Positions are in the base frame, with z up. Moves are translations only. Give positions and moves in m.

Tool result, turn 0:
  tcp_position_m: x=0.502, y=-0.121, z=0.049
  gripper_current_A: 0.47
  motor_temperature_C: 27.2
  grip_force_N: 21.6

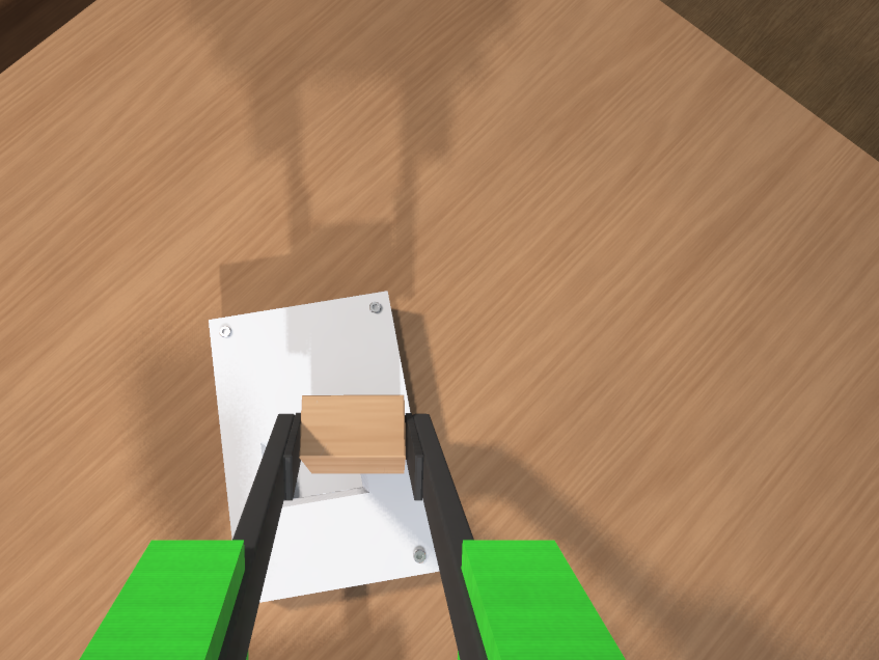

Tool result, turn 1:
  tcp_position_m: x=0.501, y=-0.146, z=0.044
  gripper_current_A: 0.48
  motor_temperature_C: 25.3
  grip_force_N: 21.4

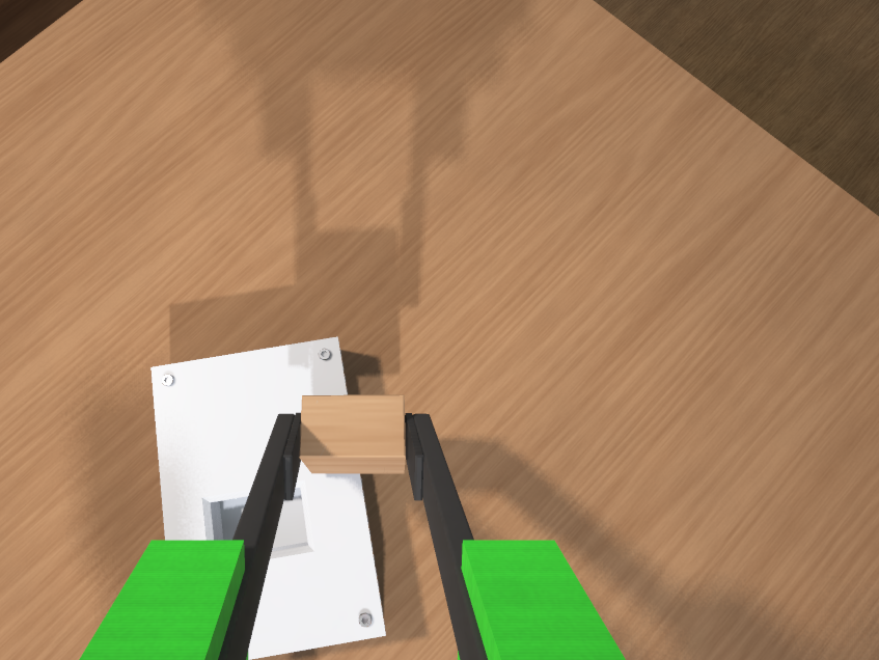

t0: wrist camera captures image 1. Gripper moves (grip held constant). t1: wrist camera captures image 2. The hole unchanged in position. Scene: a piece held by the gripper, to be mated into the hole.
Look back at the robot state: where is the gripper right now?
x=0.501, y=-0.146, z=0.044

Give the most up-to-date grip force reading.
21.4 N

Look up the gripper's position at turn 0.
x=0.502, y=-0.121, z=0.049
